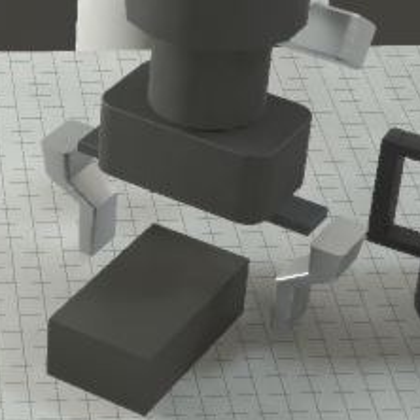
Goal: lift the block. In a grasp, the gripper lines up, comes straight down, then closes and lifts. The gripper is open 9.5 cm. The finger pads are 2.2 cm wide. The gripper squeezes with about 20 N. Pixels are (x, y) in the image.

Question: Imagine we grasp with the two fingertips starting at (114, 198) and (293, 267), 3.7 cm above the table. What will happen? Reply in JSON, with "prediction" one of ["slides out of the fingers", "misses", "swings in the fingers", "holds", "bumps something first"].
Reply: {"prediction": "misses"}
